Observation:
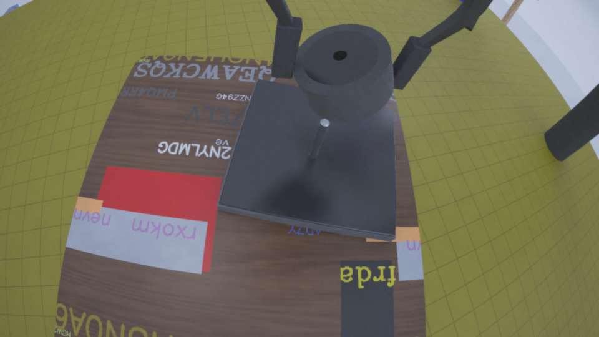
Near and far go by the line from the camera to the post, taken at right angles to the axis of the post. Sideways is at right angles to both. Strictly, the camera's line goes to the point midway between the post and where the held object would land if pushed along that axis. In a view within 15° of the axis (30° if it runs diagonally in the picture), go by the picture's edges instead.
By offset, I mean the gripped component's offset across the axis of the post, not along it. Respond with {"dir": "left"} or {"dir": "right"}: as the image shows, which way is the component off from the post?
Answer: {"dir": "right"}
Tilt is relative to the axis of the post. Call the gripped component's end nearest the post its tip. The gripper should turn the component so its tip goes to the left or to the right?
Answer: So the tip goes to the left.
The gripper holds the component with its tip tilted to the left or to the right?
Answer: The tip is tilted to the right.
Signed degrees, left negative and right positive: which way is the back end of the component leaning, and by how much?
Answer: -24.2°
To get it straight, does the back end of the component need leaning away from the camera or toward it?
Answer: Away from the camera
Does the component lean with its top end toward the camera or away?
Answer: toward
